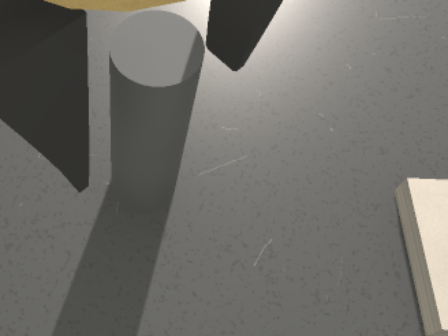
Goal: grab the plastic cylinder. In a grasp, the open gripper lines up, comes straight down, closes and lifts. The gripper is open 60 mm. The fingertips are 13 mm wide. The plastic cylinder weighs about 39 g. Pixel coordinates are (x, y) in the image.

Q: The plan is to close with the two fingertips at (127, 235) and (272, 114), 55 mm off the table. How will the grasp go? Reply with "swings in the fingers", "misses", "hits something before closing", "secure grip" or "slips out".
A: misses
